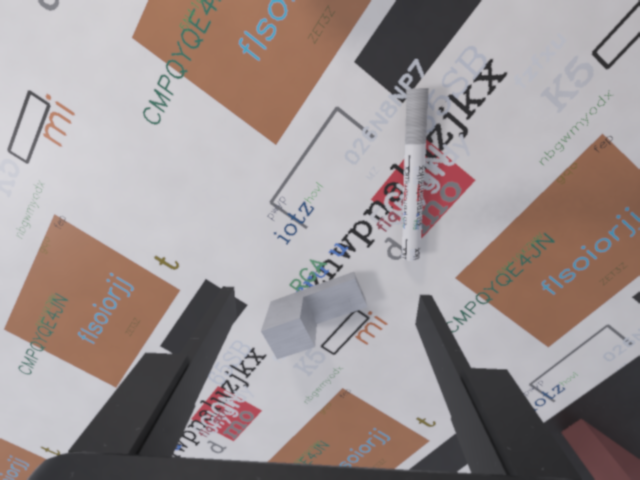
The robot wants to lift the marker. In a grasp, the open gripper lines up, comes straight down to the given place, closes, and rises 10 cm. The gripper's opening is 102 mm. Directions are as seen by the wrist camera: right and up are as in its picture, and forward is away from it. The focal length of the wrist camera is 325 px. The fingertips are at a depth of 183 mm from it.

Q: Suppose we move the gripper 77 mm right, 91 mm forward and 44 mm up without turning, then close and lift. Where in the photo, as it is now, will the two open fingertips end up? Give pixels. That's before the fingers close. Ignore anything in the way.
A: (354, 228) and (476, 233)

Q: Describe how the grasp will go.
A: The fingers miss it, and close on air.

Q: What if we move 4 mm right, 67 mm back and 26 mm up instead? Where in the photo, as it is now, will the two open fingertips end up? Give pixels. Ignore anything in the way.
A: (200, 263) and (485, 275)

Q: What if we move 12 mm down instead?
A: (236, 322) and (416, 330)
